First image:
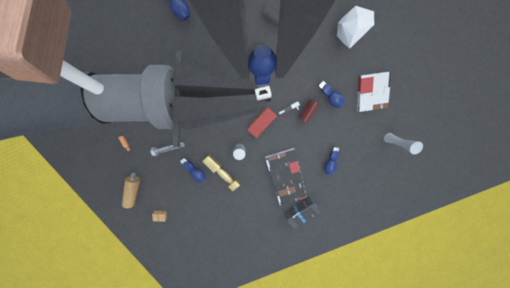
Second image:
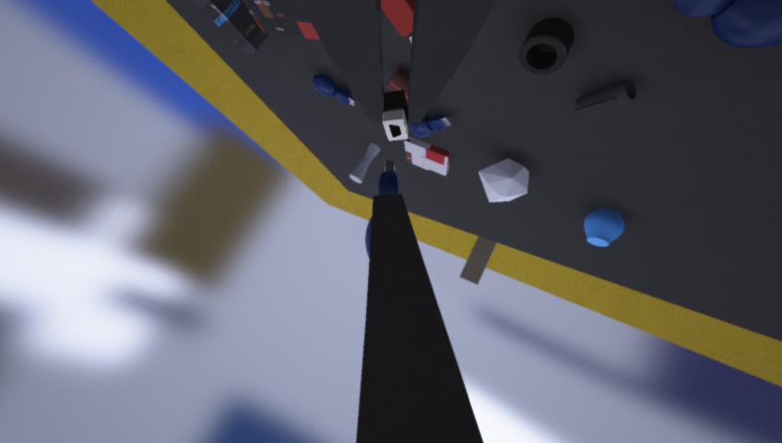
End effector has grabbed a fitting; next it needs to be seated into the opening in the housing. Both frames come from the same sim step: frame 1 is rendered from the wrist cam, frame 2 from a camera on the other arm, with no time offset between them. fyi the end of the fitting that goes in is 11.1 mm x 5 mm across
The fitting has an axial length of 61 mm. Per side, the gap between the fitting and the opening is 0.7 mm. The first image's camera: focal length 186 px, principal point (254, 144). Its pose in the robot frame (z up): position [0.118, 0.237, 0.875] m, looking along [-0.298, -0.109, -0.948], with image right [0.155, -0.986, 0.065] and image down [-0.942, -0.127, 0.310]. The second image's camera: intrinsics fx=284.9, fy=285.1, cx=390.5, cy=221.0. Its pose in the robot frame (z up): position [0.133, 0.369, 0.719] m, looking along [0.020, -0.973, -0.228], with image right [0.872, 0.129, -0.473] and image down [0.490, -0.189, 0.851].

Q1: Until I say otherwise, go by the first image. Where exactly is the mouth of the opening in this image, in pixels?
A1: (263, 92)
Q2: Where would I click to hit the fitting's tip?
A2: (262, 85)
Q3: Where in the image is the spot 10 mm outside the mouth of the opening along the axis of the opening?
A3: (263, 88)
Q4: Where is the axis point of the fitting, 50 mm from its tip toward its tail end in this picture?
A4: (262, 59)
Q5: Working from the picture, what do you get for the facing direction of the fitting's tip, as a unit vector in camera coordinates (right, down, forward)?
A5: [0.04, 0.13, 0.99]
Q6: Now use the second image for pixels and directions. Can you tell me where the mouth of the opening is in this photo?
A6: (395, 130)
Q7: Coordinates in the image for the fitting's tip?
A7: (390, 164)
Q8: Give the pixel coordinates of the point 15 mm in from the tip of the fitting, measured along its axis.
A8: (389, 187)
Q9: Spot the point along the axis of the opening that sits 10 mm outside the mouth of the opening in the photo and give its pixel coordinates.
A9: (395, 144)
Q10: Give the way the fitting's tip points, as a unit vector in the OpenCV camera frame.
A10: [0.04, -0.93, 0.35]
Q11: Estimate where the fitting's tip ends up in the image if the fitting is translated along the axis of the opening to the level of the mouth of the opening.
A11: (391, 129)
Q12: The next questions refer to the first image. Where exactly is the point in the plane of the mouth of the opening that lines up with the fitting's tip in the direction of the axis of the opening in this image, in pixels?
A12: (262, 93)
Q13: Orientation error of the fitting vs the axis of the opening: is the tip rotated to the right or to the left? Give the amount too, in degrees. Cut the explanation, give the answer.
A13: Left, 1 degree
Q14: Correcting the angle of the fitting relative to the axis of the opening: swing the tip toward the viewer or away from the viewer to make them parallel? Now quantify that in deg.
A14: 0 degrees
